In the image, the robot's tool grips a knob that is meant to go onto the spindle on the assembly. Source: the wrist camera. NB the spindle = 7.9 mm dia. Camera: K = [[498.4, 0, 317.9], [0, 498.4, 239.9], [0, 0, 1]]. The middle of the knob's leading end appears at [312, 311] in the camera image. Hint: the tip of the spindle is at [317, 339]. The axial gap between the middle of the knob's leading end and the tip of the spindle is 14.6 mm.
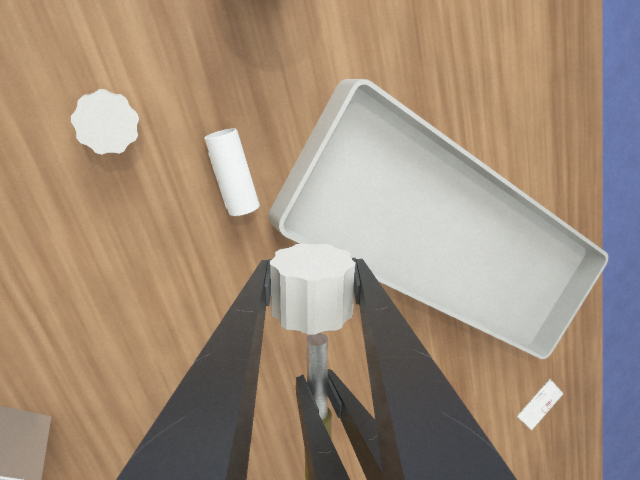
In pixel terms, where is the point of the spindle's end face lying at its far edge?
[316, 332]

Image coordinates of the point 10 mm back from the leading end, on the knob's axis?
[312, 286]

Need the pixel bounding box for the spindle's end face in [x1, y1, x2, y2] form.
[306, 332, 327, 345]

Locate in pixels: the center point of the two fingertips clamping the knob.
[312, 267]

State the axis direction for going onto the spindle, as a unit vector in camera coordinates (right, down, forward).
[0.01, 0.90, 0.44]

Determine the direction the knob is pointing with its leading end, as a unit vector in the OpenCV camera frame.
[-0.01, 0.92, 0.40]

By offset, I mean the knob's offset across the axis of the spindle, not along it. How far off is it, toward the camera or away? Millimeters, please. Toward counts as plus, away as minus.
+4 mm

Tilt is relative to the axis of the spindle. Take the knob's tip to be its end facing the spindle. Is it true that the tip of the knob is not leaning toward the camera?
No
